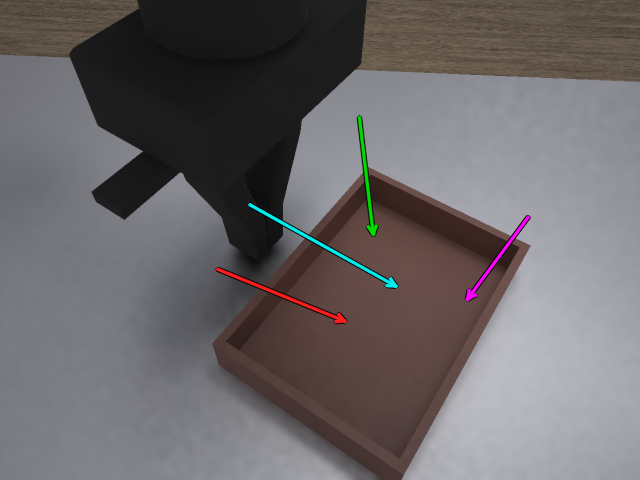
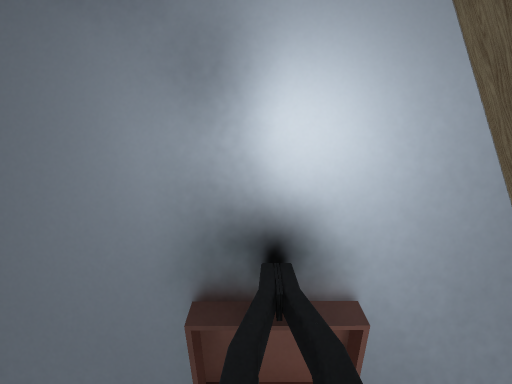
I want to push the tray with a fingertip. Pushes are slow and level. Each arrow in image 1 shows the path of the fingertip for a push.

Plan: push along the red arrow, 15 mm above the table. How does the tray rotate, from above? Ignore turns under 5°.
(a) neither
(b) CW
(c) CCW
c
